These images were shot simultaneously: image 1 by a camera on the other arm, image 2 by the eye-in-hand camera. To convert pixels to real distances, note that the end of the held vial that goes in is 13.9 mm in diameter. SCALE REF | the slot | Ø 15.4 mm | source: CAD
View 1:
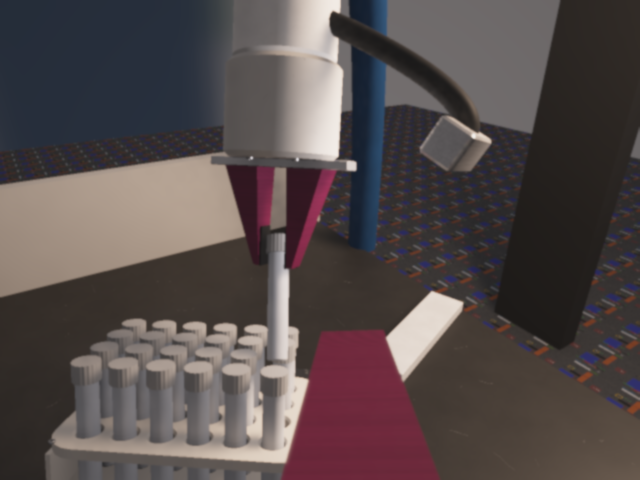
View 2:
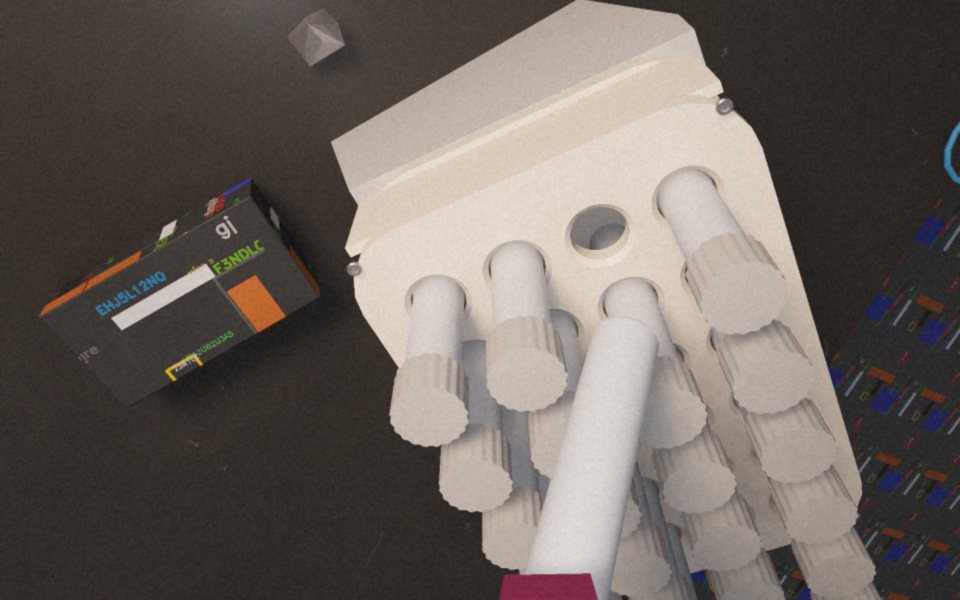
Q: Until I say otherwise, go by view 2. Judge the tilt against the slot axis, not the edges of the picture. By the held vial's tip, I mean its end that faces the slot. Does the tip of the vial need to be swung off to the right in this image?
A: No.
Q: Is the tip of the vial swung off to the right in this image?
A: Yes.
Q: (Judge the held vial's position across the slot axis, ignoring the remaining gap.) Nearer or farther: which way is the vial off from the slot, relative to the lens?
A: Farther
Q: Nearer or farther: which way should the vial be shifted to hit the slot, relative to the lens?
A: Nearer
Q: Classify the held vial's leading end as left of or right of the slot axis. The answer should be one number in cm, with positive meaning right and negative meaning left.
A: -0.09
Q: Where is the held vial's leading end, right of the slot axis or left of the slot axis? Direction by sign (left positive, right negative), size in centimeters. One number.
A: 0.09
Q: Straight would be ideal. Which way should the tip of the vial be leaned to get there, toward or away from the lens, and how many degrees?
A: Away from the lens, 6°
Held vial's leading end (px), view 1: (277,360)
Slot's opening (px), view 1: (277,421)
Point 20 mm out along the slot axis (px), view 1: (278,393)
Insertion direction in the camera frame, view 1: [-0.03, 0.99, 0.15]
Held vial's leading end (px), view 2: (626,338)
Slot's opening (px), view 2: (600,236)
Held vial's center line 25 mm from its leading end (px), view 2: (603,431)
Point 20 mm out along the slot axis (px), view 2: (612,275)
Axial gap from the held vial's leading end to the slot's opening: 4.32 cm
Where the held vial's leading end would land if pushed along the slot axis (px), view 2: (598,242)
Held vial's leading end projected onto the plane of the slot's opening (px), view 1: (275,420)
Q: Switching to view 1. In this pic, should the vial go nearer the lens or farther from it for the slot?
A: Nearer
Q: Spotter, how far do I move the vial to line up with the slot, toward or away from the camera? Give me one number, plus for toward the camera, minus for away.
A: +1.2 mm
